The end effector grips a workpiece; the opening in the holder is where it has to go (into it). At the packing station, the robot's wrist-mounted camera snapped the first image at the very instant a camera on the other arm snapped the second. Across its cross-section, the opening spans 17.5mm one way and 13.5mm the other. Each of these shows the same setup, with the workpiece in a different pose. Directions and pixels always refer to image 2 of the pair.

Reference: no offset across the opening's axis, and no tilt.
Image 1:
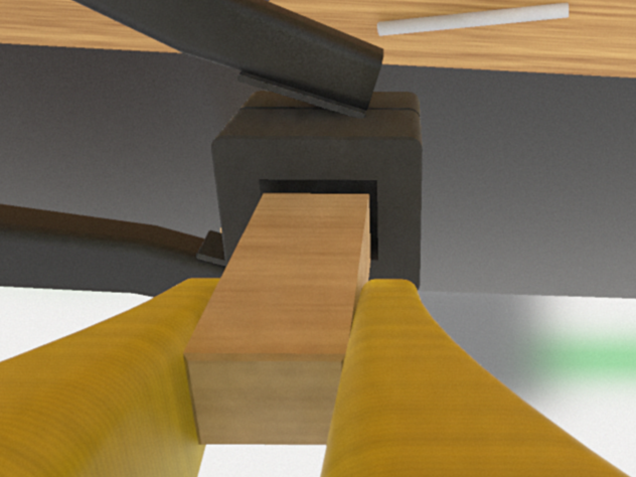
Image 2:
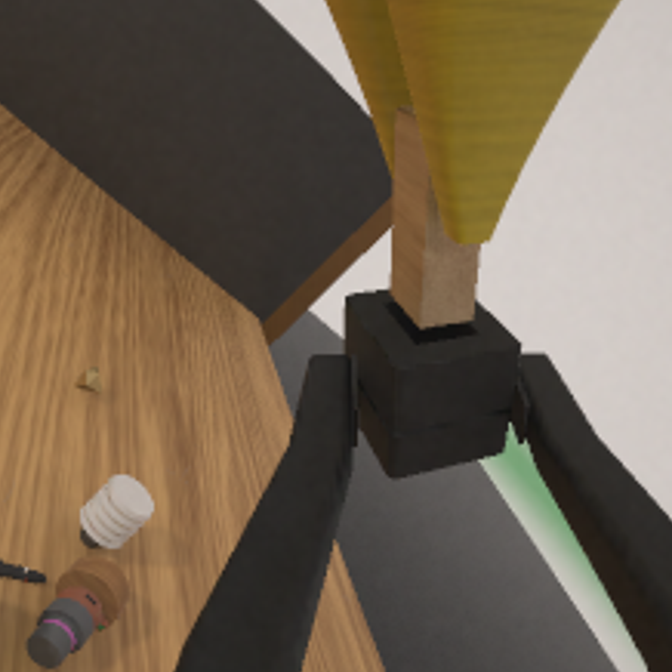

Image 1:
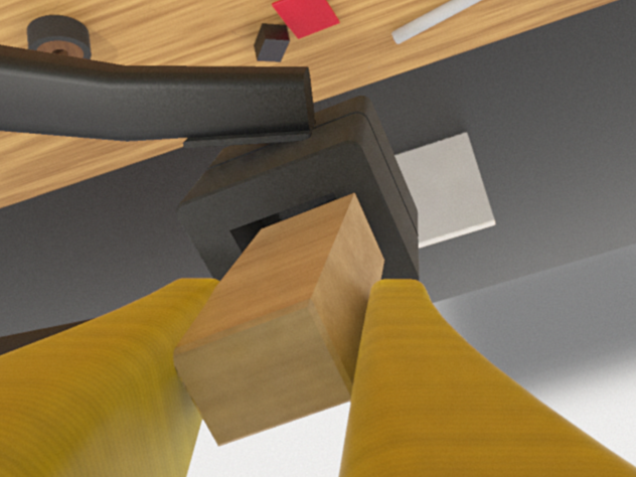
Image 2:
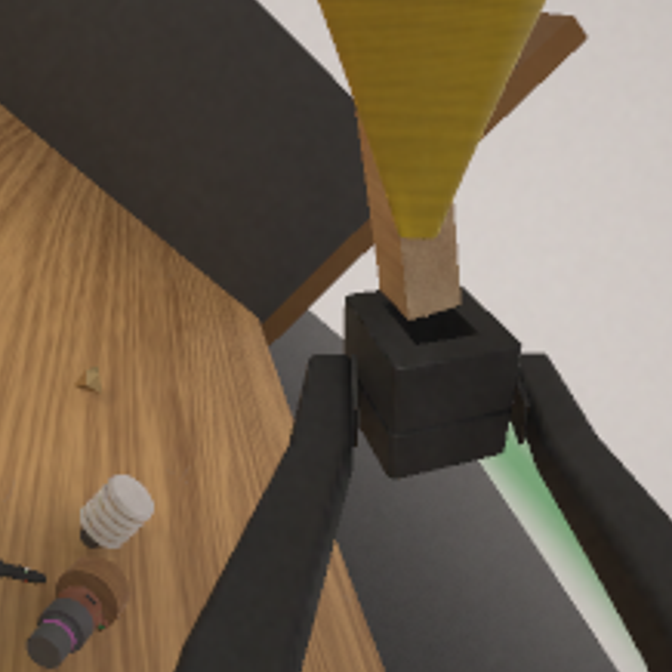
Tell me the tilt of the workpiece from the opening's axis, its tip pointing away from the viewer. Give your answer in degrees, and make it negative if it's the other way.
+2
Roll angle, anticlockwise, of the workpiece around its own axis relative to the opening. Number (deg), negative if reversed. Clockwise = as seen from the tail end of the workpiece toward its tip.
+1
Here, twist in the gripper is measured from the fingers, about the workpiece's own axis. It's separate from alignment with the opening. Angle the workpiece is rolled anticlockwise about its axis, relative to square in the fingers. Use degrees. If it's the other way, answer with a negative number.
+22
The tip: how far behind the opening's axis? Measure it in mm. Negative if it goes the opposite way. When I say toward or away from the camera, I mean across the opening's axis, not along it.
+3.9
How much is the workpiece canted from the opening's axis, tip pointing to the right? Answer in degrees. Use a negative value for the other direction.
+8
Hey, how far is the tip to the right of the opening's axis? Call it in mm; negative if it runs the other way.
-2.3
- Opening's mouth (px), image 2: (429, 318)
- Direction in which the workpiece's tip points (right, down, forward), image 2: [0.14, 0.86, 0.50]

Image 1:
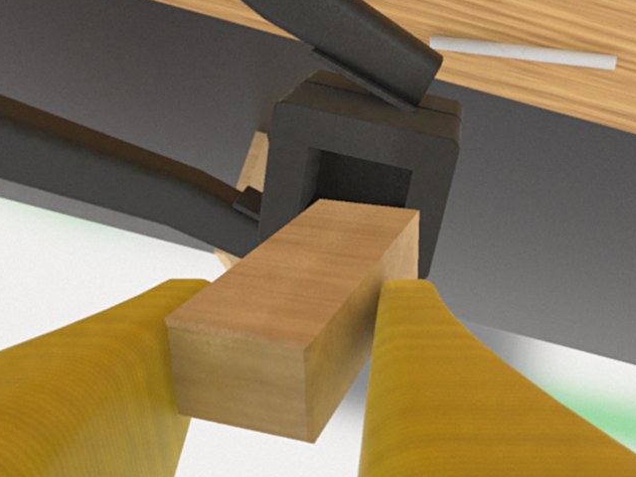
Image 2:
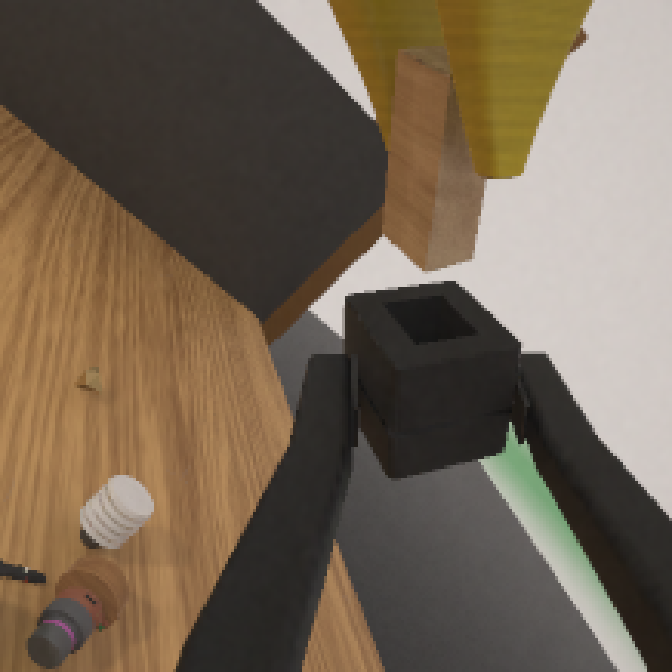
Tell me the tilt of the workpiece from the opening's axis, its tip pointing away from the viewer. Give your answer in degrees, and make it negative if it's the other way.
+10
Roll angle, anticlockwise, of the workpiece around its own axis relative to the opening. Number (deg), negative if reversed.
+11
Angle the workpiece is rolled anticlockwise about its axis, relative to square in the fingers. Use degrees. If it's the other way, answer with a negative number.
-1
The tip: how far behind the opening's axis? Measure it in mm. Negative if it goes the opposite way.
+4.8
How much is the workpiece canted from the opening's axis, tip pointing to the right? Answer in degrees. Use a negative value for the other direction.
-4
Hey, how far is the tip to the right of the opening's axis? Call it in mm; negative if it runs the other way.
-1.5
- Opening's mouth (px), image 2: (429, 318)
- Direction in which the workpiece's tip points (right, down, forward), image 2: [-0.04, 0.77, 0.64]

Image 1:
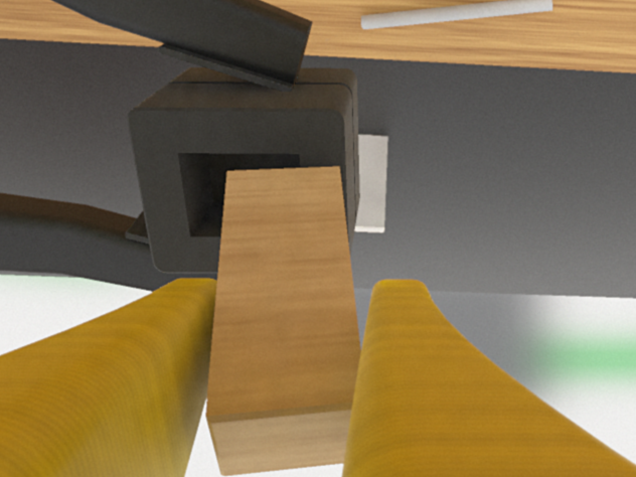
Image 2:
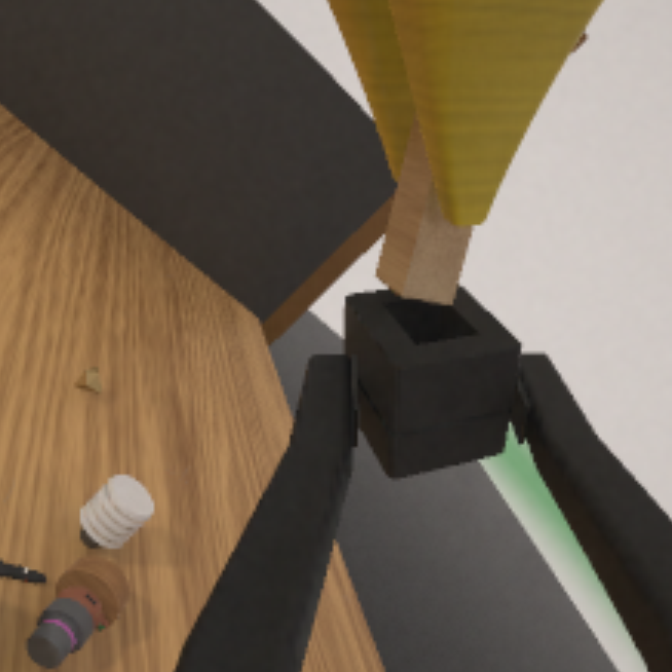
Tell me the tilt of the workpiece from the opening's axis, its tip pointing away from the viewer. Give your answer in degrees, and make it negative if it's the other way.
-15
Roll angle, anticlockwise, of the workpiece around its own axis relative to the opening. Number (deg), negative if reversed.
-2
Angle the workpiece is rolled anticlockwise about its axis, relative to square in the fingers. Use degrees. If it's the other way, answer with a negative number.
-3
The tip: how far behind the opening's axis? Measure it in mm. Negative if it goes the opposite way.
+5.9
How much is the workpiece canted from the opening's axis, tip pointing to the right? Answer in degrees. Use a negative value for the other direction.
-11
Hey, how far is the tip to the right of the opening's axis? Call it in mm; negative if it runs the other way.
-3.9
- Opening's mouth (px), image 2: (429, 318)
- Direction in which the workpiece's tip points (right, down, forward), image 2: [-0.23, 0.94, 0.27]

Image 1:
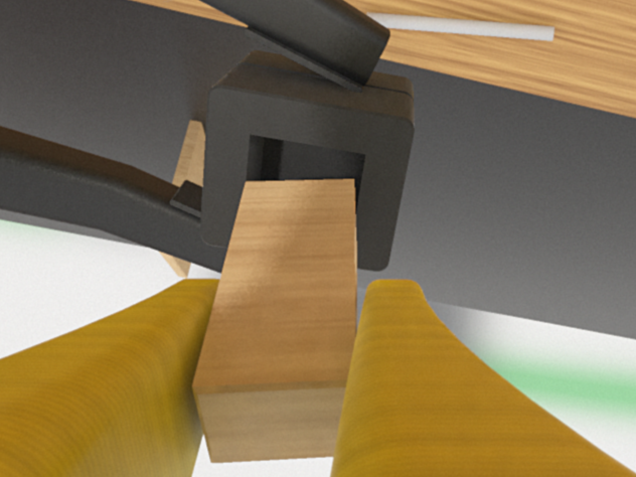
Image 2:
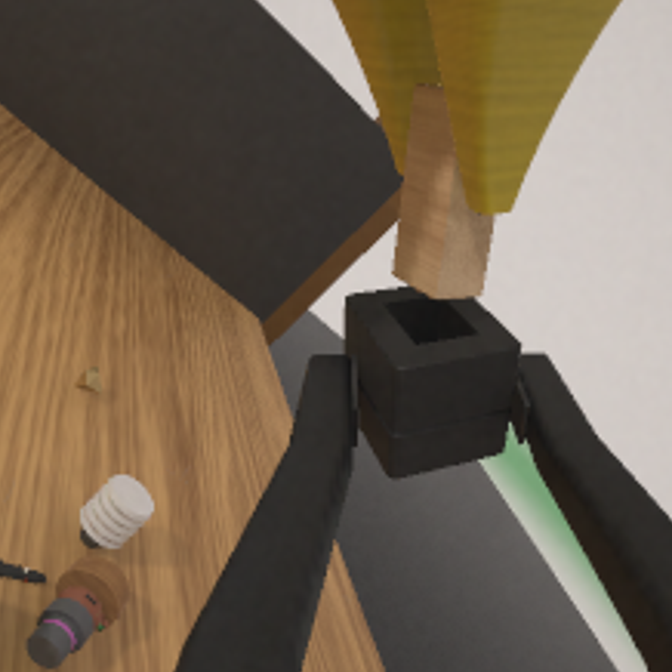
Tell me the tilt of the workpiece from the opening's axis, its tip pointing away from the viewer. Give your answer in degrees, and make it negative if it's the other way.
-8
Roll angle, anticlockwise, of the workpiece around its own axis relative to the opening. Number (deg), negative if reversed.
+10
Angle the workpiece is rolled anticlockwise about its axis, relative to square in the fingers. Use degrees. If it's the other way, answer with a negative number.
0
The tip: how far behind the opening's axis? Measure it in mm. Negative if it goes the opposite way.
+1.6
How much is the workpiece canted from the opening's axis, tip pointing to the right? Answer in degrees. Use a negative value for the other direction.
-4
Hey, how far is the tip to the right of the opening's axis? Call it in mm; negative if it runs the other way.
+0.8
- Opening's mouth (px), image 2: (429, 318)
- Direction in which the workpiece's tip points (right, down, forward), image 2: [-0.09, 0.93, 0.37]
